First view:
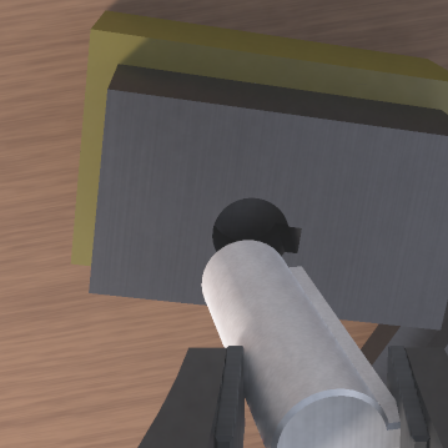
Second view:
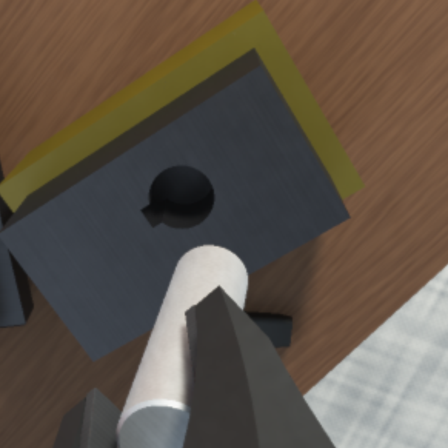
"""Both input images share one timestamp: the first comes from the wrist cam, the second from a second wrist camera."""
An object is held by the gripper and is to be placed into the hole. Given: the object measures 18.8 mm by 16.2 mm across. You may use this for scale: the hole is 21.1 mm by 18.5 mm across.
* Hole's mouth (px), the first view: [251, 235]
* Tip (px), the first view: [244, 280]
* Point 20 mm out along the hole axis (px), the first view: [257, 263]
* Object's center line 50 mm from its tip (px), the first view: [314, 412]
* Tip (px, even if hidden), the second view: [211, 277]
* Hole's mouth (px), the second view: [181, 197]
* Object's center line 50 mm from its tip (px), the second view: [174, 410]
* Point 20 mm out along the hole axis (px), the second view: [178, 220]
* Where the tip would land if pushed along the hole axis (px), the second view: [212, 207]
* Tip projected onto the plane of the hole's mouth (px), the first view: [230, 203]
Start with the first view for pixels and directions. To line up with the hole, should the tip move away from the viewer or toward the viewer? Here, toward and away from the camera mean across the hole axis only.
Away
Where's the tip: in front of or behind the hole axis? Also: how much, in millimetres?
In front, 8.7 mm
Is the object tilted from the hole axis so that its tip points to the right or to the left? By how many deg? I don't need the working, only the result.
Left, 7°
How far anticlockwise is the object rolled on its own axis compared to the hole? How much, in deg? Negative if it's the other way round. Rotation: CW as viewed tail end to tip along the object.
9
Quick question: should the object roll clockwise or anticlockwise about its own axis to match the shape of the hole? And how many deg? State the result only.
Clockwise, 9°
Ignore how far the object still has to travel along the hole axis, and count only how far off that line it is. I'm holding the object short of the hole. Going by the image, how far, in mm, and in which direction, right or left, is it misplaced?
3.2 mm, left
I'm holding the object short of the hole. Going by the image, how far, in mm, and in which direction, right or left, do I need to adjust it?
3.2 mm, right
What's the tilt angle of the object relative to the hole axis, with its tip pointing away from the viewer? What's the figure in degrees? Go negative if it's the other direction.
-3
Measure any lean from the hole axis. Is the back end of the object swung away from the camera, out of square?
Yes
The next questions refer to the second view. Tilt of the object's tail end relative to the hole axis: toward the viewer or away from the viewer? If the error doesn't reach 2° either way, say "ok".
Away
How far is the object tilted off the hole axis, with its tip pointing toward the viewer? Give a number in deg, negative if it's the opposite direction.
5
